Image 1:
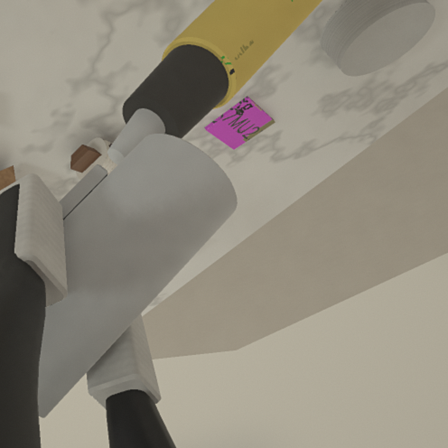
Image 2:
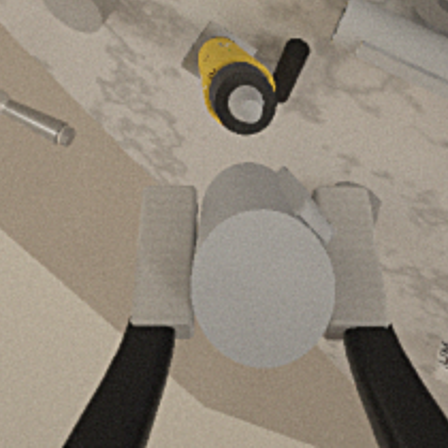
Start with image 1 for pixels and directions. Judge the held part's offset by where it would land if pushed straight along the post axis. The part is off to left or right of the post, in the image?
Right

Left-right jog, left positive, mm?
12 mm

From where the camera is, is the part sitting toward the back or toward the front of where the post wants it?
front

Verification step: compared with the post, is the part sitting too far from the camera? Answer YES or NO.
NO

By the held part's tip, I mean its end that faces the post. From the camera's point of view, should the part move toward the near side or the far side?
Toward the far side.

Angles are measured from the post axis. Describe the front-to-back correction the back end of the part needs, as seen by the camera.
Leaning toward the camera

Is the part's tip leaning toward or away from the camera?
It's leaning toward the camera.
